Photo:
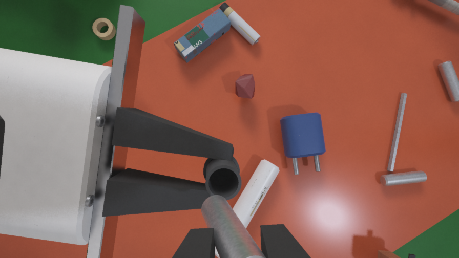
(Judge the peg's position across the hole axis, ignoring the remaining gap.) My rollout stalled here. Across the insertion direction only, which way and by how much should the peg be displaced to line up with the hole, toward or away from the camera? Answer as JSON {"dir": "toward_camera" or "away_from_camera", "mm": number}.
{"dir": "toward_camera", "mm": 6}

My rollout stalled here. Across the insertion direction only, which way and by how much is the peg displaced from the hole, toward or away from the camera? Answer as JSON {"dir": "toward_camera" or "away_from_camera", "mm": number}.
{"dir": "away_from_camera", "mm": 6}

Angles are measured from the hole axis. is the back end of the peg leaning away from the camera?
yes

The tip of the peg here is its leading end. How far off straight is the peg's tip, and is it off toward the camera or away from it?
5.1°, toward the camera

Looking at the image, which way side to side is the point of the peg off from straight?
Left

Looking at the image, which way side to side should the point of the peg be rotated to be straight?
Right

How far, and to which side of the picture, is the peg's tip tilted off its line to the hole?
12.3° to the left

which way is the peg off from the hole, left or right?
left

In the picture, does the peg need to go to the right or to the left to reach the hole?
It needs to go to the right.
